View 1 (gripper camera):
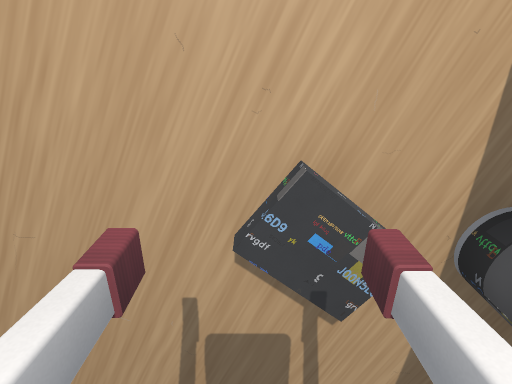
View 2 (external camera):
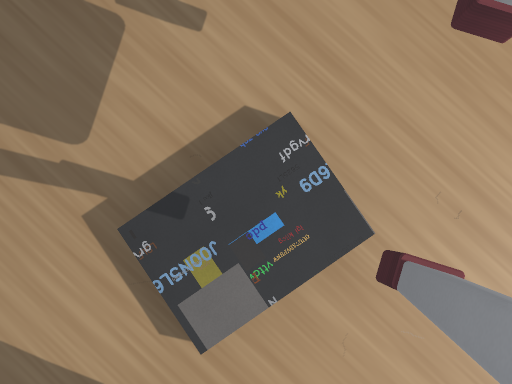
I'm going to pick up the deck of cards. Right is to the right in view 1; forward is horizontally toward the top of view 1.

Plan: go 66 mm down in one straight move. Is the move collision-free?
Yes
